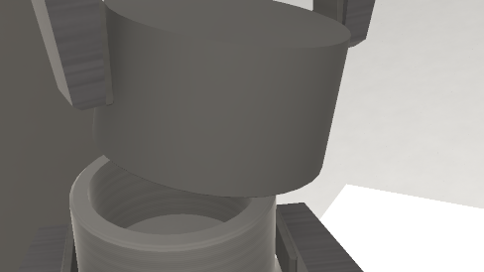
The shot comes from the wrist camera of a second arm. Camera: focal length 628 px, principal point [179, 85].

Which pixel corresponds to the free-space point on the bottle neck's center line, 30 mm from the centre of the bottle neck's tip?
[163, 38]
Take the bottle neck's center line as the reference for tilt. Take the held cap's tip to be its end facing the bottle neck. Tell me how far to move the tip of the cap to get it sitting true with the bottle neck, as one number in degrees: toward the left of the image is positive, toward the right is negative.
-9.9°
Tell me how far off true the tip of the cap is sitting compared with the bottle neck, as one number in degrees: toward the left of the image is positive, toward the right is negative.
9.9°
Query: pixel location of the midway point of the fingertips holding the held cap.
[222, 70]
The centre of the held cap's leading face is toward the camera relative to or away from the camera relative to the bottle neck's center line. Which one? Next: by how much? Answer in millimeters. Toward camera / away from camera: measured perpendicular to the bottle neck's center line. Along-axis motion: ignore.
away, 3.8 mm
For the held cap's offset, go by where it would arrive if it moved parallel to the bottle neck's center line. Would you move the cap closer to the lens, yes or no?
Yes
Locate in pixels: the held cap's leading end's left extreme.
[93, 128]
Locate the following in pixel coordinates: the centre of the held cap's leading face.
[207, 141]
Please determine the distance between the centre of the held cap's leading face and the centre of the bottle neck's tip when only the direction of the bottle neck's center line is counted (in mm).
6.9 mm
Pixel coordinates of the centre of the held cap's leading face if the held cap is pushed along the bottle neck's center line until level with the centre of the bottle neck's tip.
[208, 171]
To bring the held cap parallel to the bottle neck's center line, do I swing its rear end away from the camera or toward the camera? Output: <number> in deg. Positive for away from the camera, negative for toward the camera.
-4.7
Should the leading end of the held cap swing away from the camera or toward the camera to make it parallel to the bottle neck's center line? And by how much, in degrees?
away, 4.7 degrees
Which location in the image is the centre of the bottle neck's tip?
[172, 182]
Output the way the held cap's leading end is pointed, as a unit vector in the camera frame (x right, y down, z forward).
[-0.12, 0.94, 0.32]
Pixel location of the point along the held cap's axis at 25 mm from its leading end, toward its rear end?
[225, 18]
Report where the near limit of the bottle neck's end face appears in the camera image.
[172, 244]
